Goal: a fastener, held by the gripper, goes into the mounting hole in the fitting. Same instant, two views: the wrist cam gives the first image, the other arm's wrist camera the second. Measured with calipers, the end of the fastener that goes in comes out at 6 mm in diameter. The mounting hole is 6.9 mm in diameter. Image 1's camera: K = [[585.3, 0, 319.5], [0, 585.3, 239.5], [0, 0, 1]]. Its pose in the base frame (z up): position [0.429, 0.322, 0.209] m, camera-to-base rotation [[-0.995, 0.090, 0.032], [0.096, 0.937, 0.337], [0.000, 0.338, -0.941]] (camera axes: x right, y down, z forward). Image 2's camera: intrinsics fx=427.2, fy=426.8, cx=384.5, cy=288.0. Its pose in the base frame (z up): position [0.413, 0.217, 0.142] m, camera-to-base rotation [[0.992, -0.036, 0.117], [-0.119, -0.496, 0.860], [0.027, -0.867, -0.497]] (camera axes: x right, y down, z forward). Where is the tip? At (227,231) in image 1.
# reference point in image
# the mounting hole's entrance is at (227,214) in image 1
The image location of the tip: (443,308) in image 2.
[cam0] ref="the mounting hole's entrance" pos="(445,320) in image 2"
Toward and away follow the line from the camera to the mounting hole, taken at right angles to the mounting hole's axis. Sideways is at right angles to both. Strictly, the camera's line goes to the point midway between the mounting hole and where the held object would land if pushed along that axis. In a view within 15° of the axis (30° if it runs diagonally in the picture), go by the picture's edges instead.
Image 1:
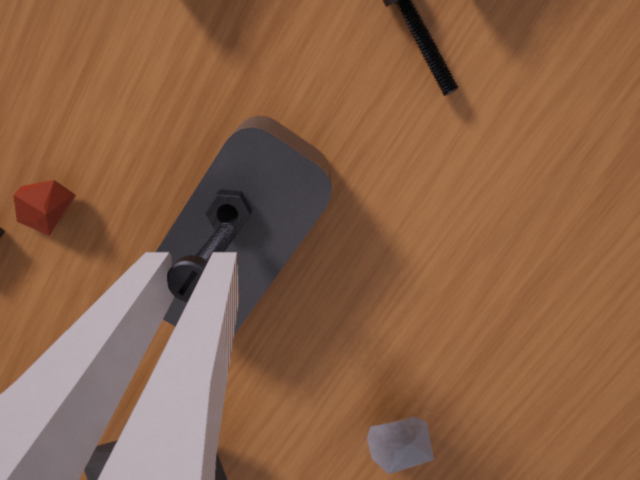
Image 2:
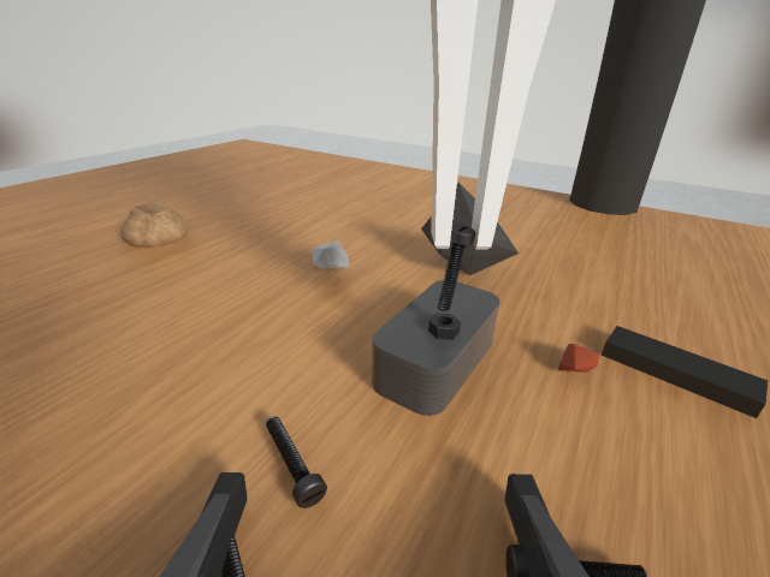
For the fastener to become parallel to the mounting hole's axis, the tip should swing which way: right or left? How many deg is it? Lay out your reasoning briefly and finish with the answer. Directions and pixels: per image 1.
Tip at (227,231)
30 mm back along its center line: (198,268)
If it were straight, that would be at (210,267)
The difference has a component of 10.5 px left
At about 3.83 px/mm, that's 10.5 / 3.83 = 2.7 mm
Its rear end leans asin(2.7 / 30) = 5° that way, so its tip points right
Answer: 5° left
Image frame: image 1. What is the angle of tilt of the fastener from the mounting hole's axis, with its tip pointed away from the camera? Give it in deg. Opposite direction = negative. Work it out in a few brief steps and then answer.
Tip at (227,231)
30 mm back along its center line: (198,268)
If it were straight, that would be at (210,267)
The difference has a component of 5.9 px away from the camera
At about 3.46 px/mm, that's 5.9 / 3.46 = 1.7 mm
Its rear end leans asin(1.7 / 30) = 3° that way, so its tip points towards the camera
Answer: -3
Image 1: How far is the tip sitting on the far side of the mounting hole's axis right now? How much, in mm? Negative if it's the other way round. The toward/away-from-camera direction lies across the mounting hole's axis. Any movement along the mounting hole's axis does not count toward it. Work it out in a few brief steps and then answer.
Image 1: tip at (227,231), mounting hole at (227,214)
Image 2: tip at (443,308), mounting hole at (445,320)
Let g be the gap along the axis, d the offset away from image 1's camera, and s the offset to the right in image 1
s ≈ 2.3 mm
In image 1 it looks 4.6 mm out along the axis: 0.33 g + 0.94 d - 0.02 s = 4.6
In image 2 it looks 5.3 mm out along the axis: 0.83 g + 0.53 d + 0.14 s = 5.3
Solving: g = 3.7 mm, d = 3.7 mm
Answer: 3.7
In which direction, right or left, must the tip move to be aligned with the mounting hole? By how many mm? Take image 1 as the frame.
2.3 mm left
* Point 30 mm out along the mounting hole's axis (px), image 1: (210,247)
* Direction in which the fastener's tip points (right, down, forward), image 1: [0.11, -0.34, 0.93]
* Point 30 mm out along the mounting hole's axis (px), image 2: (452,261)
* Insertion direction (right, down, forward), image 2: [-0.03, 0.87, 0.50]
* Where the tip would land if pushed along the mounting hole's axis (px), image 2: (442,315)
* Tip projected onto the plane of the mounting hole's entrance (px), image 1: (229,227)
